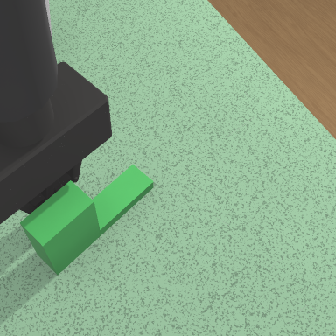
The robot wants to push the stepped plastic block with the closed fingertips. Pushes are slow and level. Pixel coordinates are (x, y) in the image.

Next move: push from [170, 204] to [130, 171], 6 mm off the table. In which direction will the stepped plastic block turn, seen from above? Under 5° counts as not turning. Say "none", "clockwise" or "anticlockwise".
anticlockwise
